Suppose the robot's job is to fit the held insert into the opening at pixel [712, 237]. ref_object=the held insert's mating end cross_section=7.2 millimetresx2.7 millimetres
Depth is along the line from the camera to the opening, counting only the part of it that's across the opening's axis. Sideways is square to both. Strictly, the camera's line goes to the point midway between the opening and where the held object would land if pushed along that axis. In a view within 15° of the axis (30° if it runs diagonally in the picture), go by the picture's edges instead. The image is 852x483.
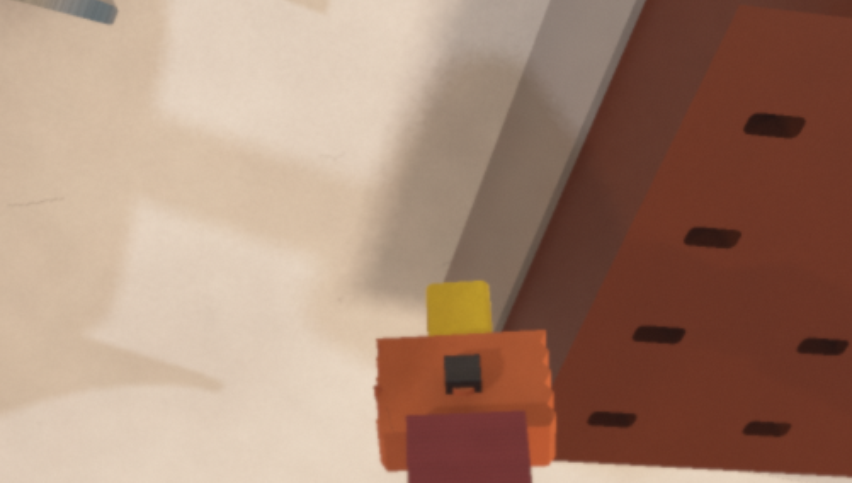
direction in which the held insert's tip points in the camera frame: [0.07, -0.72, 0.69]
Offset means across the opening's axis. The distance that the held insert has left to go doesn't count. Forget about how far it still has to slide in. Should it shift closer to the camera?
No
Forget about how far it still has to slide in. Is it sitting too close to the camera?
Yes
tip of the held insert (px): (457, 290)
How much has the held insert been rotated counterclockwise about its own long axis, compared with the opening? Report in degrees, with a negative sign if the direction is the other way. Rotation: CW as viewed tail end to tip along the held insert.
18
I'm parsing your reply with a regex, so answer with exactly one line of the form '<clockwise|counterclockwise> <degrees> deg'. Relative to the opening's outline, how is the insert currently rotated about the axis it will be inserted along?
counterclockwise 18 deg
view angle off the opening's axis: 47 deg
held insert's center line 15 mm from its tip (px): (462, 385)
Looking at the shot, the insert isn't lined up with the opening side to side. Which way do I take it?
Right
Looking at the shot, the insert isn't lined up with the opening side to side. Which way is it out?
Left
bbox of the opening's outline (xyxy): [683, 226, 741, 248]
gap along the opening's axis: 23.9 mm
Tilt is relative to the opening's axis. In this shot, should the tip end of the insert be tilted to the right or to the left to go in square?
It should be tilted to the left.
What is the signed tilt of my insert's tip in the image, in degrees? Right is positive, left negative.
8°
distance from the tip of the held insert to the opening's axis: 44.9 mm
